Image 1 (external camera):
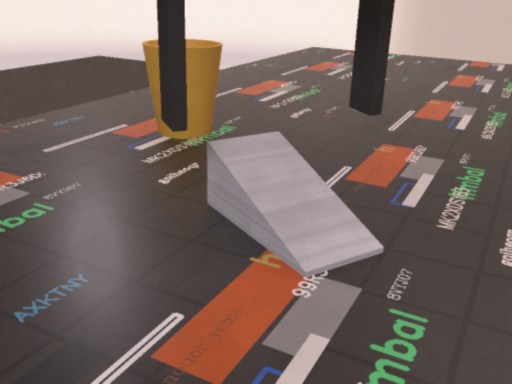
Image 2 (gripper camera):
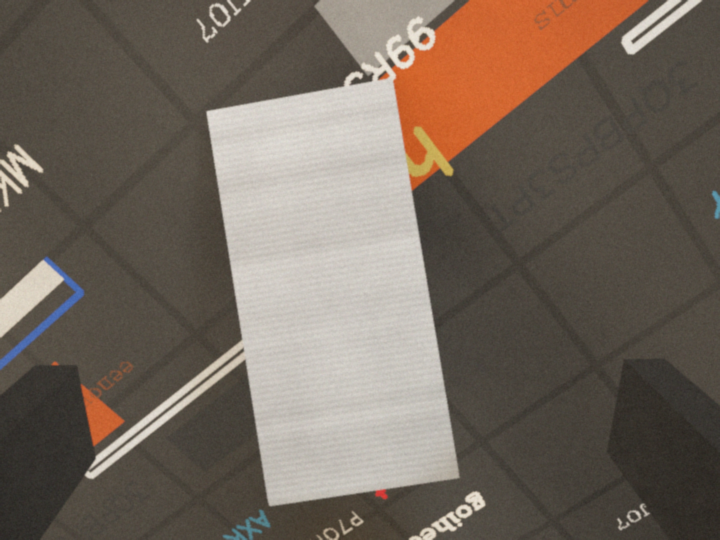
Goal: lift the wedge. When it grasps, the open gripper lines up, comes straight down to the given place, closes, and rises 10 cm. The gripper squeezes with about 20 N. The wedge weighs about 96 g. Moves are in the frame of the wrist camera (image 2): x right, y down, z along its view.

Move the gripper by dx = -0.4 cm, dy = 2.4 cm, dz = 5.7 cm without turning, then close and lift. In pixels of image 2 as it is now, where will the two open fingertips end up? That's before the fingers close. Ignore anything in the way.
(175, 437) and (510, 433)

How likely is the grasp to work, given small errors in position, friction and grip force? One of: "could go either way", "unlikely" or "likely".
likely

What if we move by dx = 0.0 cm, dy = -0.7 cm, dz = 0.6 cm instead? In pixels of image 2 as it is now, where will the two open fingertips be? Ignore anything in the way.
(104, 368) and (598, 363)

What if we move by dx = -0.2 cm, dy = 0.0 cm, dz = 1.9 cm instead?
(126, 388) and (565, 383)

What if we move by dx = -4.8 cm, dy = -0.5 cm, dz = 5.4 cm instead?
(24, 345) and (367, 341)
